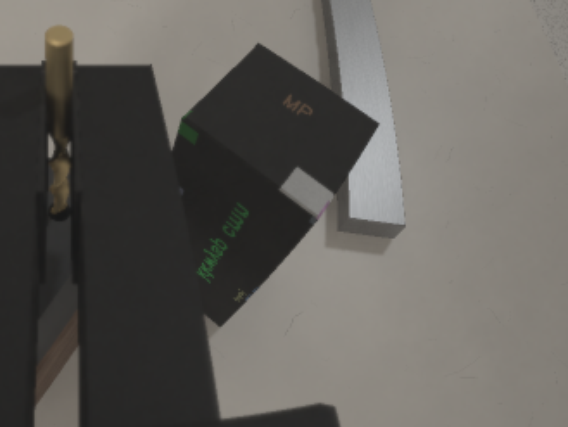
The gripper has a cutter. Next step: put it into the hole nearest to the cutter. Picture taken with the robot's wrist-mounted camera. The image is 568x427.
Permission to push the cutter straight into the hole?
Yes. It's lined up and straight, so slide it straight in.

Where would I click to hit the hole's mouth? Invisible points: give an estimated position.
(59, 211)

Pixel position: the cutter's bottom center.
(58, 207)

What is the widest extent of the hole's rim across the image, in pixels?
23

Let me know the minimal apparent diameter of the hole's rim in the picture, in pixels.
20

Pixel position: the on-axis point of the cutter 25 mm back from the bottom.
(59, 141)

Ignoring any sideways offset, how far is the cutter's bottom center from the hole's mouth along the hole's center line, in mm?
1 mm

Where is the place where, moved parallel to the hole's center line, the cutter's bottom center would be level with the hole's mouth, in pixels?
(58, 210)
